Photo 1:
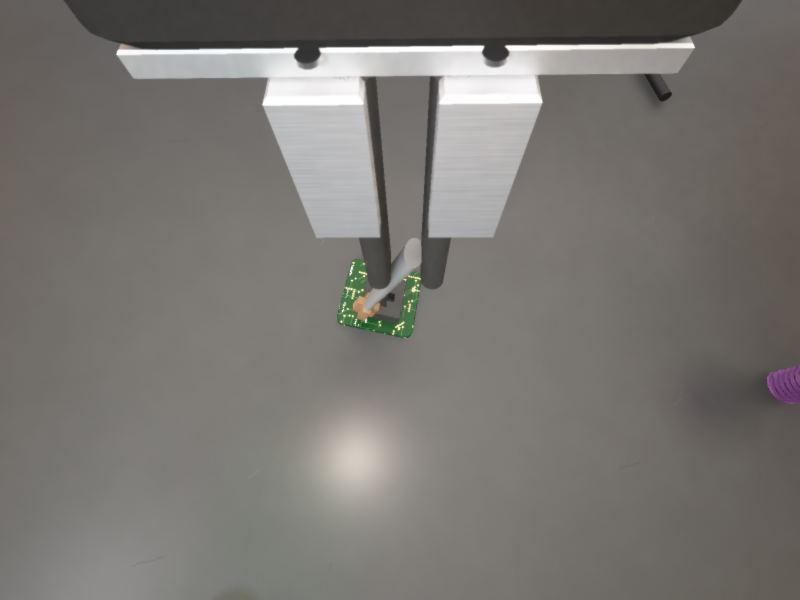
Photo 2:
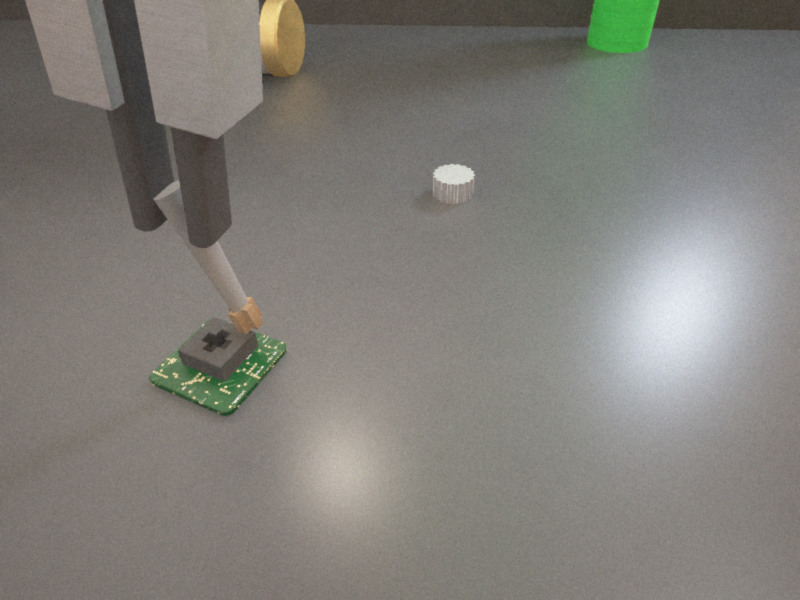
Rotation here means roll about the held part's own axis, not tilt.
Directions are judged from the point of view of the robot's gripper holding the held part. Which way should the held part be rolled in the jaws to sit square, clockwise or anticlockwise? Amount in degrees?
Anticlockwise, 11 degrees
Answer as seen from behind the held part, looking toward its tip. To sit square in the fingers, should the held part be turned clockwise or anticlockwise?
Anticlockwise
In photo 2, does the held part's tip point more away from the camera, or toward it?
Away
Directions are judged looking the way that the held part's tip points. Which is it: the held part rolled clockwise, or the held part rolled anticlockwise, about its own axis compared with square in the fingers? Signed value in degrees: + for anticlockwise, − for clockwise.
-11
